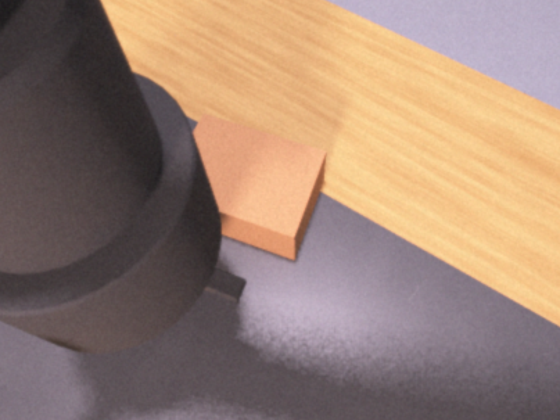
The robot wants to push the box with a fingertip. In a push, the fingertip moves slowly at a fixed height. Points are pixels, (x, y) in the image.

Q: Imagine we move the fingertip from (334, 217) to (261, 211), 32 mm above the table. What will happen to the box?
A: It slides, and turns clockwise by about 15° (seen from above).
